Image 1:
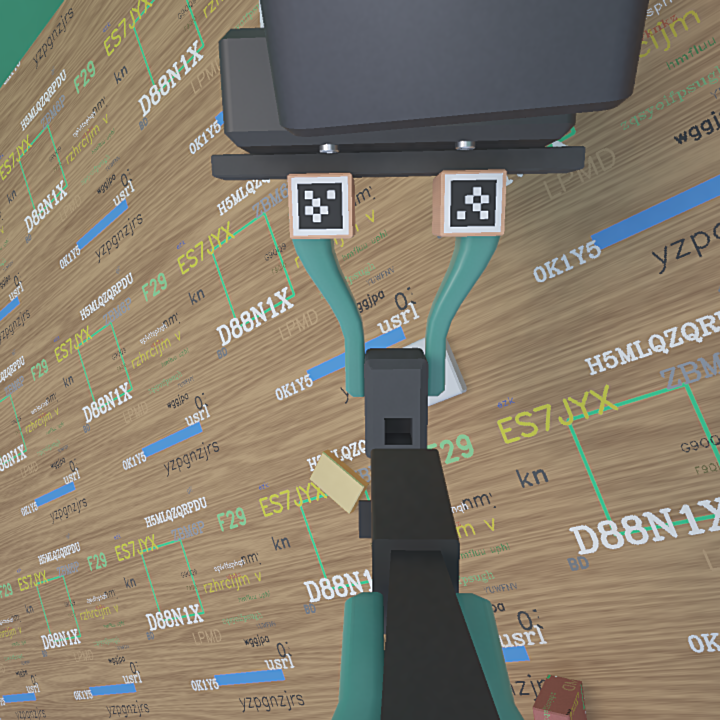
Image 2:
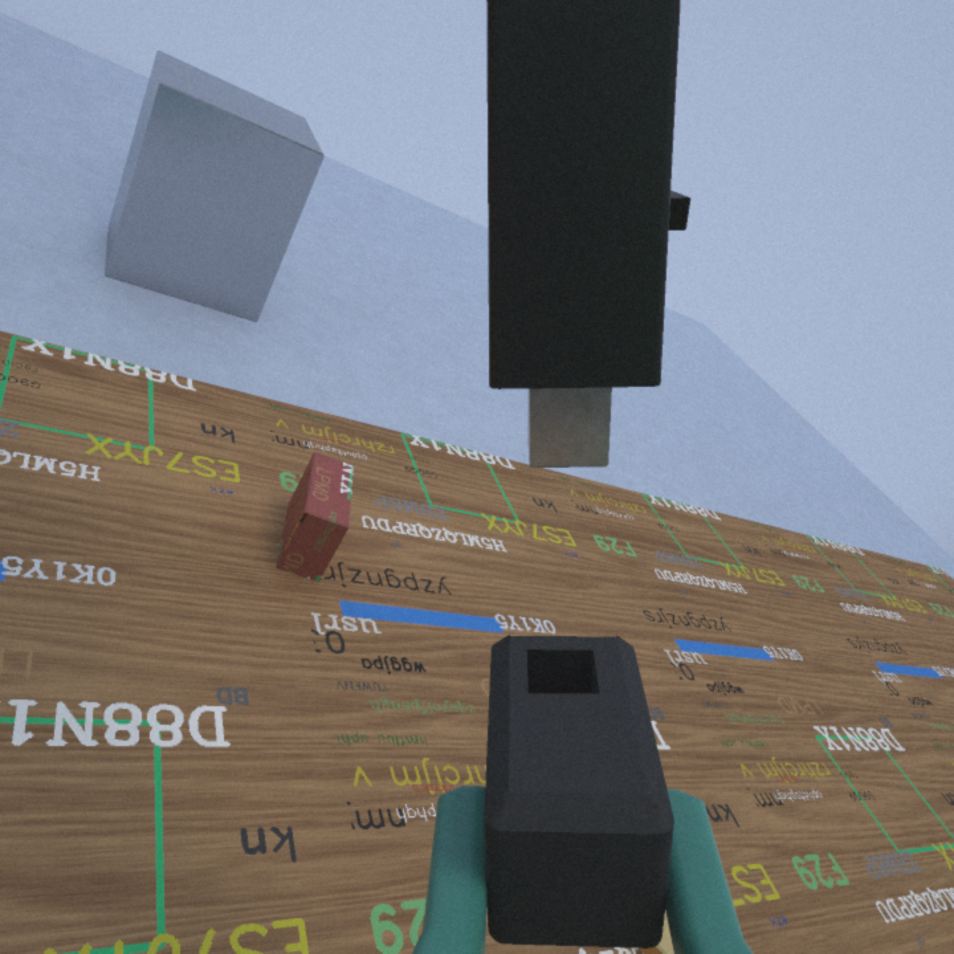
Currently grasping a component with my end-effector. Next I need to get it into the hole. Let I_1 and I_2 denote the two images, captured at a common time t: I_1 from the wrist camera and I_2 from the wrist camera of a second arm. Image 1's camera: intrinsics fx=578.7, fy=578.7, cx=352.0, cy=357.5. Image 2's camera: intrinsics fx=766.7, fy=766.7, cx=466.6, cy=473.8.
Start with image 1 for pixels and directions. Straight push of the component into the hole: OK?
Yes. It's lined up and straight, so push it straight in.
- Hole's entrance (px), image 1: (398, 431)
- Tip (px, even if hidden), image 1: (402, 470)
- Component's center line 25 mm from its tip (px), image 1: (408, 520)
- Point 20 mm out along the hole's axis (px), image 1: (401, 457)
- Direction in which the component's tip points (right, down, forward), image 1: [0.04, -0.21, 0.98]
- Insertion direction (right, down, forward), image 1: [0.04, -0.21, 0.98]
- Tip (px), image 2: (566, 453)
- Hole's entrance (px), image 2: (561, 670)
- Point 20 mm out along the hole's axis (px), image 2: (564, 520)
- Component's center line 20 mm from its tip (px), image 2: (570, 254)
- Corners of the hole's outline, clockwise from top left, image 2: (526, 649), (593, 649), (599, 693), (528, 693)
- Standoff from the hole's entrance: 27.9 mm
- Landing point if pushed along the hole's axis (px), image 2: (561, 670)
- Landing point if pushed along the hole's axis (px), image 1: (398, 431)
